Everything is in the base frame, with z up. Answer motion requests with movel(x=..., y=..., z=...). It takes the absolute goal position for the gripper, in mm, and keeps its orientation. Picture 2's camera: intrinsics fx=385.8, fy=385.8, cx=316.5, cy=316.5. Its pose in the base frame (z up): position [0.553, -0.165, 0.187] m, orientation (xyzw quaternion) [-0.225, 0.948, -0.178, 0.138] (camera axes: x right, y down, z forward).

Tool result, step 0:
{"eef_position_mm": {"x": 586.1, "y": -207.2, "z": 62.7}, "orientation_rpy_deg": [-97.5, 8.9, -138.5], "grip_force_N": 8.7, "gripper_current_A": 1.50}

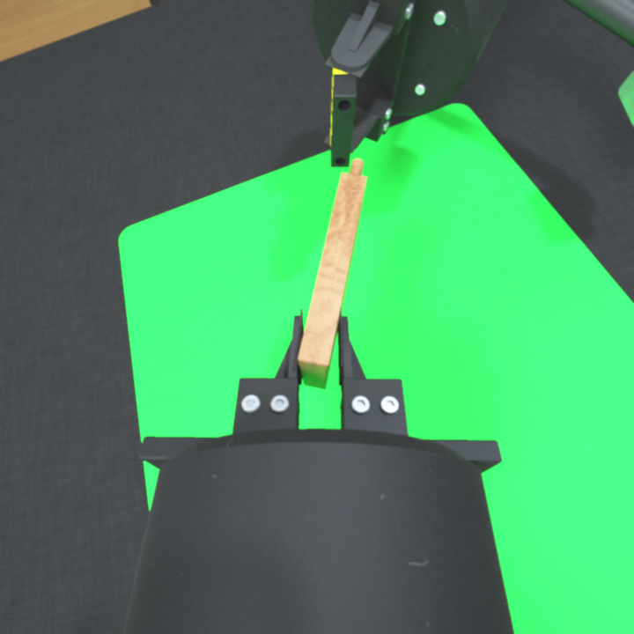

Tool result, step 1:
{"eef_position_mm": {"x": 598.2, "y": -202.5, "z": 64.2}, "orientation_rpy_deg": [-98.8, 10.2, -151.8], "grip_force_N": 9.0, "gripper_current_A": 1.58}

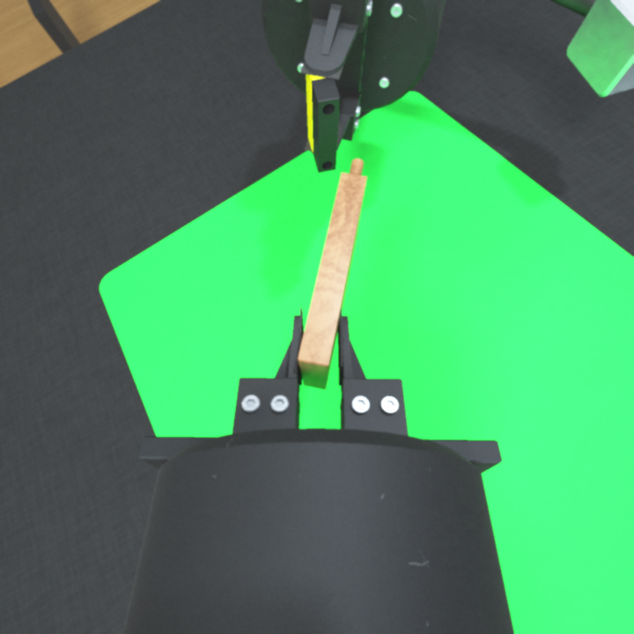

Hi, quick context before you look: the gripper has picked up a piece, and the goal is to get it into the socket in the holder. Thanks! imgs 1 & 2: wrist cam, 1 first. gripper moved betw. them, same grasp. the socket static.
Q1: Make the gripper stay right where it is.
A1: movel(x=598.2, y=-202.5, z=64.2)
